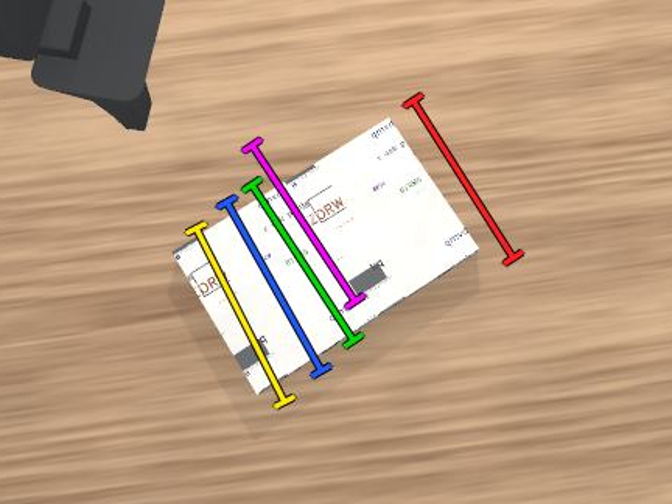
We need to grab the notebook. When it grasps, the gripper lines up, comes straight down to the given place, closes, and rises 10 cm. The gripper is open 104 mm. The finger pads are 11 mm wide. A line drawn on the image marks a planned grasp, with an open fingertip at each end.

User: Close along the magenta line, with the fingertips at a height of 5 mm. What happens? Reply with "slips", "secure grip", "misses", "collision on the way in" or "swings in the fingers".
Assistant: collision on the way in
